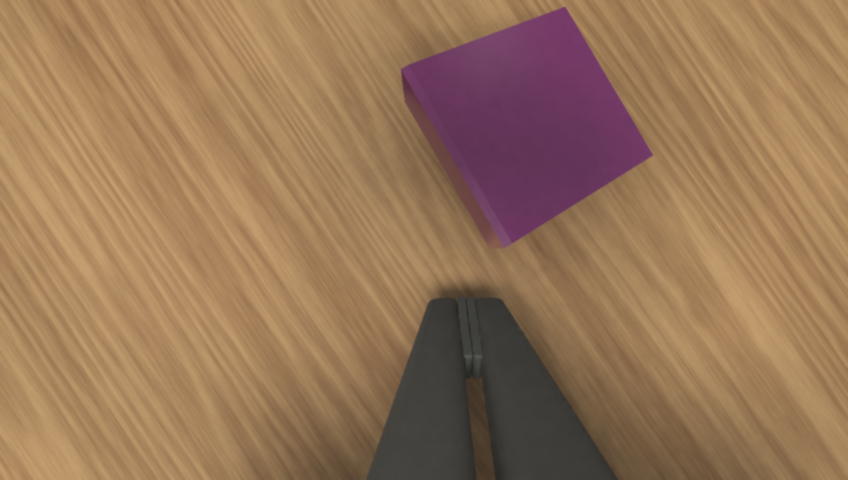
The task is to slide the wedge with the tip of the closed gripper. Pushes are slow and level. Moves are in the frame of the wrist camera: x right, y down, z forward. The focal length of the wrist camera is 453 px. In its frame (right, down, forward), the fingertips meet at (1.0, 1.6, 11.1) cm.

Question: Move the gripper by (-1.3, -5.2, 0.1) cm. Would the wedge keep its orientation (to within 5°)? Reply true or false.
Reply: false

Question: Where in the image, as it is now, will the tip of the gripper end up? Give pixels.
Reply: (410, 96)

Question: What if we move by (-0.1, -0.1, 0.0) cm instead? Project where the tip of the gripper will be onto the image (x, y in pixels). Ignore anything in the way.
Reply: (462, 302)

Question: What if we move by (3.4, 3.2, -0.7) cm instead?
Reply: (618, 450)
